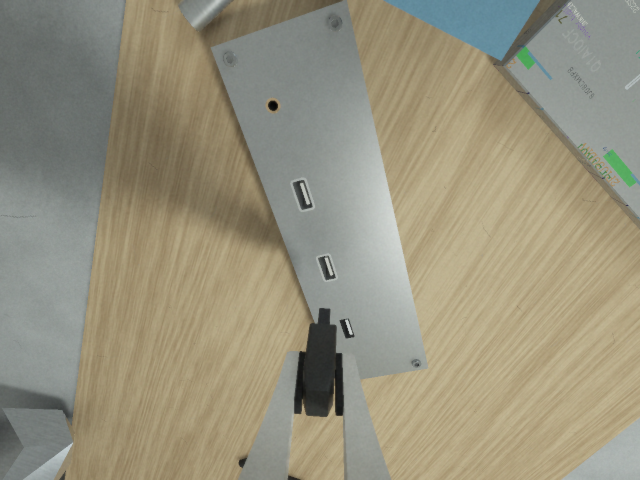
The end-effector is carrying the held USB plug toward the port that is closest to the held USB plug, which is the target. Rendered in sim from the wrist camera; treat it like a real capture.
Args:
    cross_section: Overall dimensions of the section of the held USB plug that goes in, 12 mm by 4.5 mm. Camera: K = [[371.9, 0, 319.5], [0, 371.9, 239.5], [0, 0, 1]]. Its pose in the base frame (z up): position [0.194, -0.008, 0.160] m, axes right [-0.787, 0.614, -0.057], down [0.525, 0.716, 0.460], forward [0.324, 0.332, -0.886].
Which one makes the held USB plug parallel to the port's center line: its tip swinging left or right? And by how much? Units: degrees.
1° left

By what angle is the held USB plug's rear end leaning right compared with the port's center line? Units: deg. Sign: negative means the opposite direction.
-1

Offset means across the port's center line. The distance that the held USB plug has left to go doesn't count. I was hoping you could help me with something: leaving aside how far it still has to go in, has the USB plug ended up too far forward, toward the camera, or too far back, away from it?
back

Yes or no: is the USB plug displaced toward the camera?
No

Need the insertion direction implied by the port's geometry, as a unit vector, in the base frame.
[0.00, 0.00, -1.00]

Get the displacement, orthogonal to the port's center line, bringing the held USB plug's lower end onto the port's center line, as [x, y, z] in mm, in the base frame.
[-5.2, -6.8, 0.0]

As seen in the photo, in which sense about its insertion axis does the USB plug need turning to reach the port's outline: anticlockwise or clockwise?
anticlockwise

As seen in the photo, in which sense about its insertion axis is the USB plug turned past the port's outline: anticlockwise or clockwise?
clockwise

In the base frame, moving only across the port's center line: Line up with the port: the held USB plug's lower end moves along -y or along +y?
-y

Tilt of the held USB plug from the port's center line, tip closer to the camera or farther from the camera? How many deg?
1° closer

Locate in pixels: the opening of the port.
(327, 268)

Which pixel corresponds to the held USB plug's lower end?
(324, 319)

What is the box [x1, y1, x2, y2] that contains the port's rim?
[317, 255, 336, 280]

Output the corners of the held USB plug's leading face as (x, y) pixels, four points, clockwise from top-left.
(319, 307), (330, 308), (329, 331), (318, 330)

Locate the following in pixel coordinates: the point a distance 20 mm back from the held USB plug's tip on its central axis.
(321, 356)

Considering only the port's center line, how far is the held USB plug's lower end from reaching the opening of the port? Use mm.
25.9 mm

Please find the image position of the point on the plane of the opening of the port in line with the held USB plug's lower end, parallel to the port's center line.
(327, 283)
